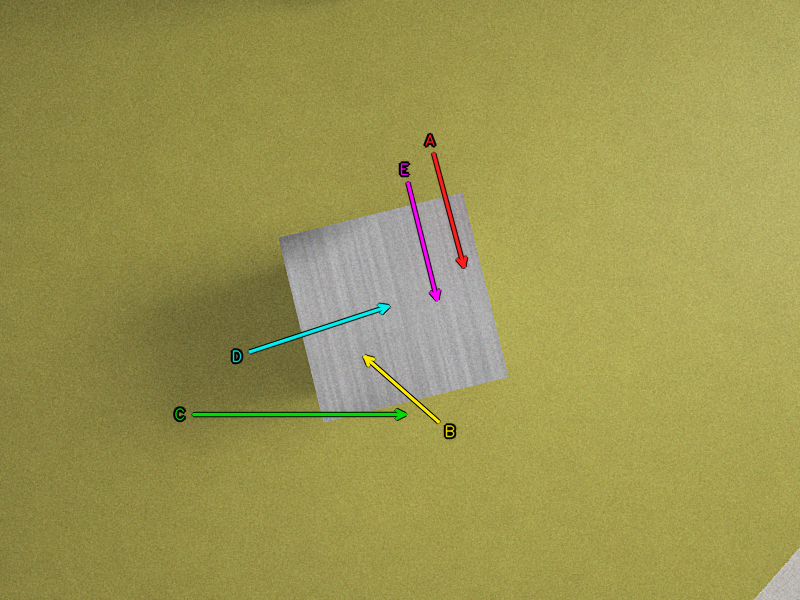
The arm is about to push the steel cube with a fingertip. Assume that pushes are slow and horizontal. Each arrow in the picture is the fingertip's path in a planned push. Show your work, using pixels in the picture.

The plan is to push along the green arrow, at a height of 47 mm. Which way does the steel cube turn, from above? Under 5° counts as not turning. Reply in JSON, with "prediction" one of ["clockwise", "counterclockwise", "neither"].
Center of mass: (394, 307)
Path: (193, 414) to (404, 414)
Looking along the push, its line passes 33 mm right of the center of mass.
Pushing on the right turns it counterclockwise.
Answer: {"prediction": "counterclockwise"}
